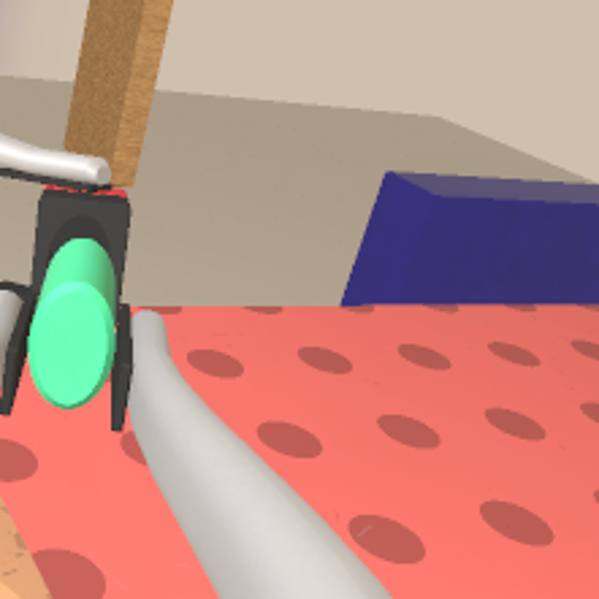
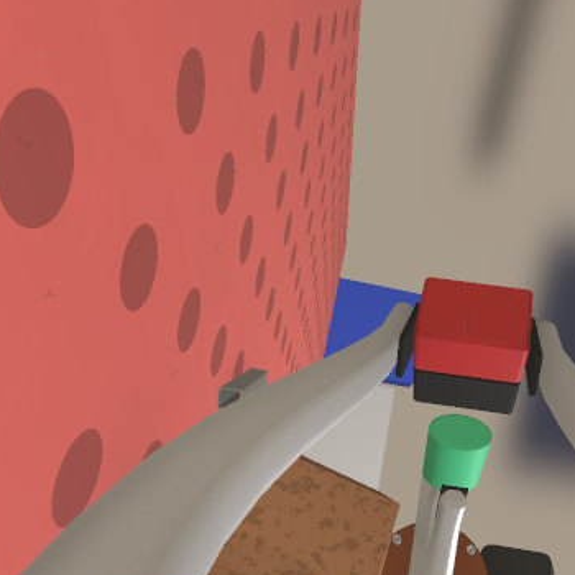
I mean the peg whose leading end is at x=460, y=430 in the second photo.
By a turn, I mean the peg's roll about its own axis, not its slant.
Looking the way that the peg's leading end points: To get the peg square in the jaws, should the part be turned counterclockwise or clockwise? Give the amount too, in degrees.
clockwise, 2 degrees
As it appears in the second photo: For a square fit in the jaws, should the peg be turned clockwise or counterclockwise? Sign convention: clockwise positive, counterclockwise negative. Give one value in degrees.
-2
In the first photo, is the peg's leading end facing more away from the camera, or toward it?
away
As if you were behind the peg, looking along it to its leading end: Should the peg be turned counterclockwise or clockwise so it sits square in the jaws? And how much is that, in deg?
clockwise, 2 degrees
